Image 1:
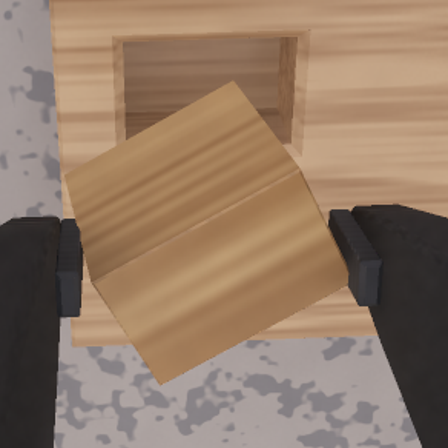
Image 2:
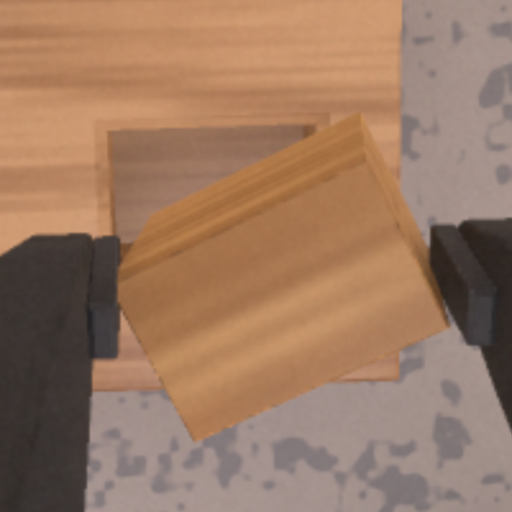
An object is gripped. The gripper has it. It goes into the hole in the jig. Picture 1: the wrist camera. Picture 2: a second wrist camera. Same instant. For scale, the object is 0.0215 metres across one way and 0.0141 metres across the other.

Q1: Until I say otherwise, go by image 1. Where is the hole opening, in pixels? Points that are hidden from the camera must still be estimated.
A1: [210, 98]
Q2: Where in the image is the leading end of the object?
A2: [175, 176]
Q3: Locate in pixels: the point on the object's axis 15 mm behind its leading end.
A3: [205, 238]
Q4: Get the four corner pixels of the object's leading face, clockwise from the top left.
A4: [63, 174], [232, 79], [282, 178], [122, 265]
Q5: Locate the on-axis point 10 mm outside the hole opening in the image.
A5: [218, 129]
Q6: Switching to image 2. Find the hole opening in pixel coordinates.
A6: [214, 198]
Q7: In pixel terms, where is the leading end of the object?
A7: [288, 230]
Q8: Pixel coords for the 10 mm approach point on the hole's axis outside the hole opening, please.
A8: [218, 216]
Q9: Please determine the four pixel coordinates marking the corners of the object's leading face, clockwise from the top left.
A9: [151, 214], [359, 110], [427, 246], [221, 342]
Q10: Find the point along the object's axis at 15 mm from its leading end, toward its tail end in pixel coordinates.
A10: [281, 274]
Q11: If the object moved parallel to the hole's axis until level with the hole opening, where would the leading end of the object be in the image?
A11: [269, 190]
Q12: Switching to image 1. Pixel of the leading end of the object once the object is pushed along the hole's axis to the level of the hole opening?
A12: [165, 104]
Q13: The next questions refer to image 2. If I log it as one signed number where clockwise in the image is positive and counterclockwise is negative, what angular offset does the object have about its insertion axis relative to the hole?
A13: -26.1°
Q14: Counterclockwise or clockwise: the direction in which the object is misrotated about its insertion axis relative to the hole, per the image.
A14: counterclockwise
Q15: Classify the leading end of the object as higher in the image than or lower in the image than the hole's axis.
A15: Higher
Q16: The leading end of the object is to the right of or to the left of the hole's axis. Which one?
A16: Right
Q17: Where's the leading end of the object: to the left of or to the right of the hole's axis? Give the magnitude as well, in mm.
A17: Right, 6.0 mm
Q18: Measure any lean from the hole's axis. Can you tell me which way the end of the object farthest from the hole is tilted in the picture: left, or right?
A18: Left
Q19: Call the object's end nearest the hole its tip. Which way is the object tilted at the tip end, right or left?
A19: Right
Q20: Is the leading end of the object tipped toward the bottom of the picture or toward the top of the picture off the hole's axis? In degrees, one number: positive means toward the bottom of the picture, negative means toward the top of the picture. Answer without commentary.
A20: -1.9
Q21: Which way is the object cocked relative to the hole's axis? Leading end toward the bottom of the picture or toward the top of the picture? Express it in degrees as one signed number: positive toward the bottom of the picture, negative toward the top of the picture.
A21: -1.9
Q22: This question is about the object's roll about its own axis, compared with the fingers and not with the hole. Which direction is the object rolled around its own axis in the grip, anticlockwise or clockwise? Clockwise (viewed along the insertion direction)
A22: Anticlockwise
